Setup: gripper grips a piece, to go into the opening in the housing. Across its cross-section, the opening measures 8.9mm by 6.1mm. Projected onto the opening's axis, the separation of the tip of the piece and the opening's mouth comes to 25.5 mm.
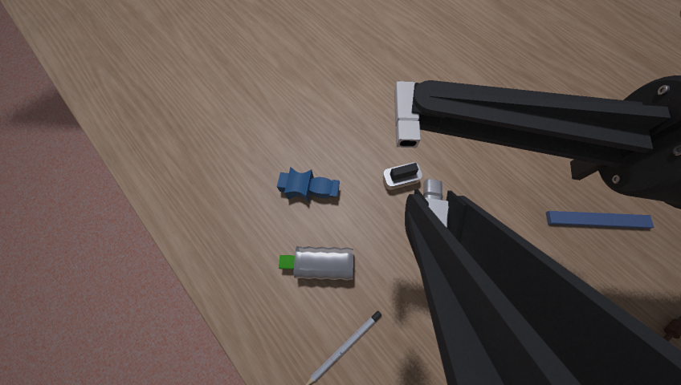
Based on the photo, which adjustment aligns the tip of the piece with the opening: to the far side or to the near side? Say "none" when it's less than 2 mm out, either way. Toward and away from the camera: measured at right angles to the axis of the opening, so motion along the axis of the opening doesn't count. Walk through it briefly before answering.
Tip at (432, 182), opening at (408, 143)
Gap along the axis ≈ 25.5 mm
Pushed straight in, it lands at (428, 136)
Its miss has a component of 4.3 px to the near side
Scale that way ≈ 0.97 px/mm
Offset = 4.3 / 0.97 = 4.4 mm
Answer: far side

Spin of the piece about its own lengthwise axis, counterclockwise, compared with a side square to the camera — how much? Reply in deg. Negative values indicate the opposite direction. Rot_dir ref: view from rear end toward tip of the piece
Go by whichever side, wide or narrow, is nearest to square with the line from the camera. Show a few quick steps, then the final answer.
Across its tip, its midline runs from (424, 180) to (440, 183)
Square to the camera, that would run from (424, 182) to (441, 182)
So it's rolled about 22° clockwise
Answer: -22

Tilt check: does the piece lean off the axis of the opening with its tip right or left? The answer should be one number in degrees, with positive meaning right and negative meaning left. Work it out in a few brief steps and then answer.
Tip at (432, 182)
10 mm back along its center line: (432, 201)
If it were straight, that would be at (434, 201)
The difference has a component of 1.6 px left
At about 2.2 px/mm, that's 1.6 / 2.2 = 0.7 mm
Its rear end leans asin(0.7 / 10) = 4° that way, so its tip points right
Answer: 4

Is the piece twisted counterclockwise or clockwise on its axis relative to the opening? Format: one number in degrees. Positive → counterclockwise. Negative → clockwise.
-6
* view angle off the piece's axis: 63°
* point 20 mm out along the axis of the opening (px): (409, 177)
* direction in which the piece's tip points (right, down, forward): [0.12, -0.91, 0.40]
